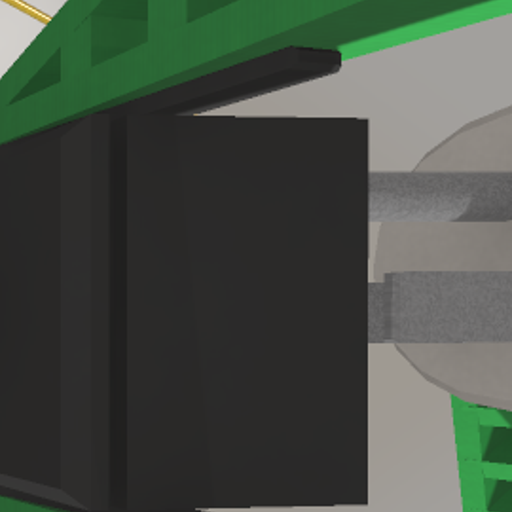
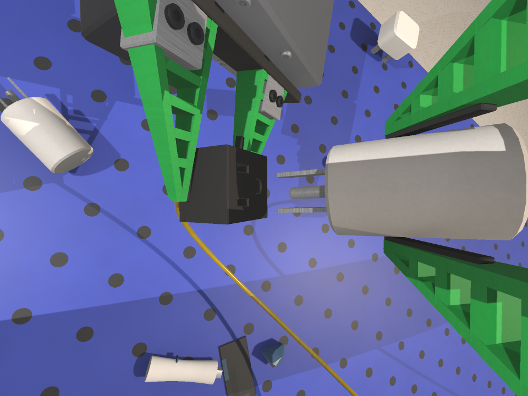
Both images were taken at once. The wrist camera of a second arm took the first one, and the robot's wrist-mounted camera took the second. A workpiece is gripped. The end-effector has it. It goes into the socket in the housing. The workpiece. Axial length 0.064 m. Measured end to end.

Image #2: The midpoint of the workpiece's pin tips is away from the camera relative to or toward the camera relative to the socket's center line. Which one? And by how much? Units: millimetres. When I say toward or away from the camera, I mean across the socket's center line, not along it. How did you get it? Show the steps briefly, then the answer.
Image #2: leading end at [285, 193], socket at [250, 185]
Image #1: leading end at [325, 257], socket at [229, 318]
Let g be the gap along the axis, d the offset away from image #2's camera, and s the offset downward in image #2
s ≈ 3.0 mm
In image #2 it looks 13.4 mm out along the axis: 0.86 g + 0.52 d - 0.01 s = 13.4
In image #1 it looks -5.8 mm across the axis (down is positive): -1.0 d = -5.8
Solving: g = 12.1 mm, d = 5.8 mm
Answer: away, 5.8 mm

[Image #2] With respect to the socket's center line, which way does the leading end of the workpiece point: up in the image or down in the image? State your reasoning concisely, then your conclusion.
Leading end at [285, 193]
50 mm back along its center line: [443, 185]
If it were straight, that would be at [443, 191]
The difference has a component of 6.3 px up in the image
At about 3.42 px/mm, that's 6.3 / 3.42 = 1.8 mm
Its rear end leans asin(1.8 / 50) = 2° that way, so its leading end points down in the image
Answer: down

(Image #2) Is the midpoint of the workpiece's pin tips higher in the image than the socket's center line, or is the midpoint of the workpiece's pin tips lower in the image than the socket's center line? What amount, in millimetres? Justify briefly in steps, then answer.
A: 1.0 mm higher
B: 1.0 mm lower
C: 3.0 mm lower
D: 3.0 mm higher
Leading end at [285, 193], socket at [250, 185]
Gap along the axis ≈ 12.2 mm
Pushed straight in, it lands at [258, 193]
Its miss has a component of 7.6 px down in the image
Scale that way ≈ 2.51 px/mm
Offset = 7.6 / 2.51 = 3.0 mm
Answer: C

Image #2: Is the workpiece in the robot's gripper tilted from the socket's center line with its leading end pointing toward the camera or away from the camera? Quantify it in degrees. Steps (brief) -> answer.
Leading end at [285, 193]
50 mm back along its center line: [443, 185]
If it were straight, that would be at [443, 191]
The difference has a component of 0.1 px away from the camera
At about 0.57 px/mm, that's 0.1 / 0.57 = 0.2 mm
Its rear end leans asin(0.2 / 50) = 0° that way
Answer: 0°
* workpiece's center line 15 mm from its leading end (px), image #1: [474, 257]
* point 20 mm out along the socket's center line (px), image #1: [430, 317]
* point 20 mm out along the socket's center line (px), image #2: [299, 184]
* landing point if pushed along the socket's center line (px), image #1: [205, 257]

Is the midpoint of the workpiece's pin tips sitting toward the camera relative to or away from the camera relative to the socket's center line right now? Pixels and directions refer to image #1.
away

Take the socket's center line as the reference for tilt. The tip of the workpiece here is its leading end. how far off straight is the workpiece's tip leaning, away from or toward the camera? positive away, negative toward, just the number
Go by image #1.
+2°
